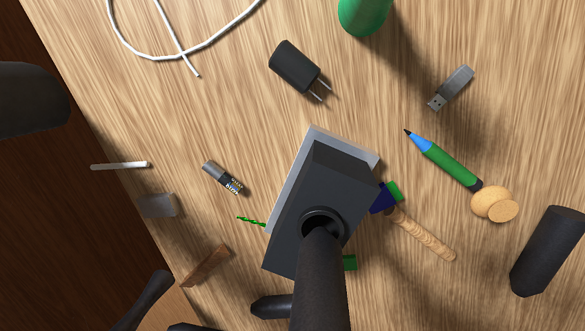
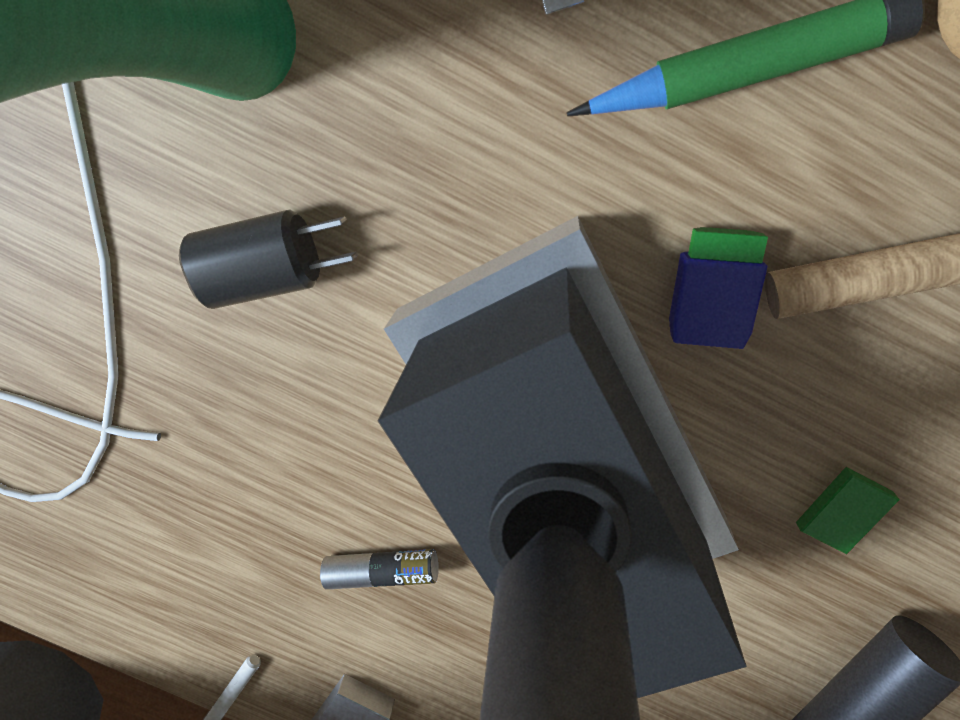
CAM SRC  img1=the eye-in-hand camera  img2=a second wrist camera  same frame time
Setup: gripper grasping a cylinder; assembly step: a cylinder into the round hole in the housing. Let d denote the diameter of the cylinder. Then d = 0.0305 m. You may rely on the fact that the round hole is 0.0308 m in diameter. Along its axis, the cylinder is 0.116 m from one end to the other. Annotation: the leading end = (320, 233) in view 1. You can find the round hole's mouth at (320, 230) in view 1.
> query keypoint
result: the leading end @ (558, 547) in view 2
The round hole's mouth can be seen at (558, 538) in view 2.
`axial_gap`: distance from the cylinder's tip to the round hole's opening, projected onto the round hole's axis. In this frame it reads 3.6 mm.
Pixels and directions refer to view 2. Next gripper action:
It's lined up and straight, so slide it straight in.
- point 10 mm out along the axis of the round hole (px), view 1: (320, 239)
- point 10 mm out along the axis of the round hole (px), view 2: (559, 563)
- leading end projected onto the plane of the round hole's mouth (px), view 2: (558, 538)
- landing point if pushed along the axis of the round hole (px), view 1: (320, 230)
